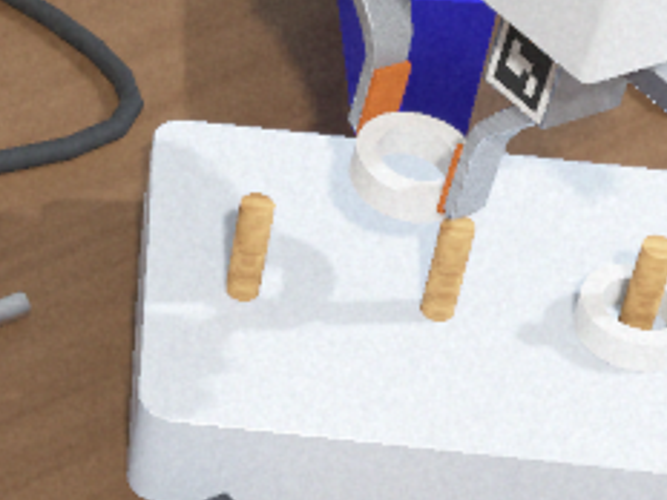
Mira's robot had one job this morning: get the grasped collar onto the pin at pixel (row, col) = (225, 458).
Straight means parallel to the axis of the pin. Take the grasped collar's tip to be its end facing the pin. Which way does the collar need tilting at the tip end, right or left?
Right
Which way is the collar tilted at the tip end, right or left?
Left
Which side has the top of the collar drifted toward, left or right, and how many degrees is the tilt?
Right, 4°
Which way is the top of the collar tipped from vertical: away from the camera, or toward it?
toward
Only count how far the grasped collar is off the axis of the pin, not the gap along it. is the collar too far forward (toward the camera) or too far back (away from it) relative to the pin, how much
too far back, 8.7 mm
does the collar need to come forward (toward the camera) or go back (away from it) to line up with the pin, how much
forward, 8.7 mm
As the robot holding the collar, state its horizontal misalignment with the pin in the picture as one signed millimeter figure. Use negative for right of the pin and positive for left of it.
+11.8 mm
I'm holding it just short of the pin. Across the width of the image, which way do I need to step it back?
To the right.
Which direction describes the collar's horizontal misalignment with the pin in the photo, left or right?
Left
